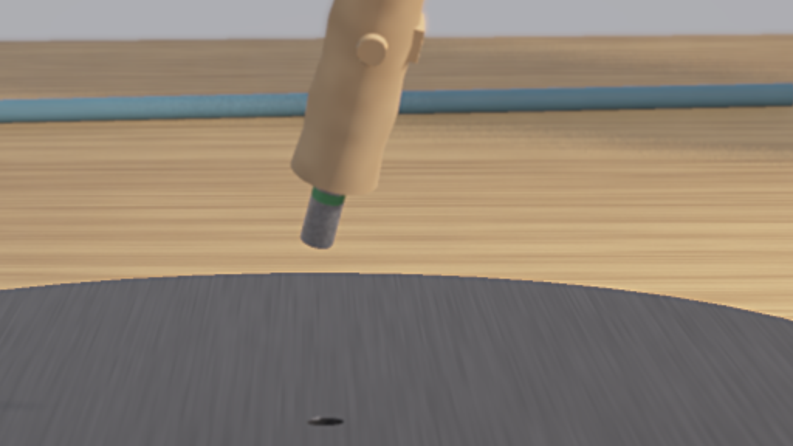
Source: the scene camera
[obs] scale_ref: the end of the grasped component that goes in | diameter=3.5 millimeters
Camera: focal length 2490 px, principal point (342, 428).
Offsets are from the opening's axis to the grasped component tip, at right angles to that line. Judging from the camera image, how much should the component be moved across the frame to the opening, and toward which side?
0.6 mm toward the right
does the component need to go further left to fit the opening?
no
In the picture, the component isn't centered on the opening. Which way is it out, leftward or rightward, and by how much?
Leftward, 0.6 mm
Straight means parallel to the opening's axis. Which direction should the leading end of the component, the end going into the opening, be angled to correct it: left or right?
right
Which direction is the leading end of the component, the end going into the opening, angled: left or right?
left
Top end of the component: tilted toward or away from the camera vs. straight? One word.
toward
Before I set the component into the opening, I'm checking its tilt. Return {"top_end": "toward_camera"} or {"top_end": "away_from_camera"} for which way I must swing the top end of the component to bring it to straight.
{"top_end": "away_from_camera"}
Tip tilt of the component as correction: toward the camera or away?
As correction, the tip should be tilted 17° toward the camera.
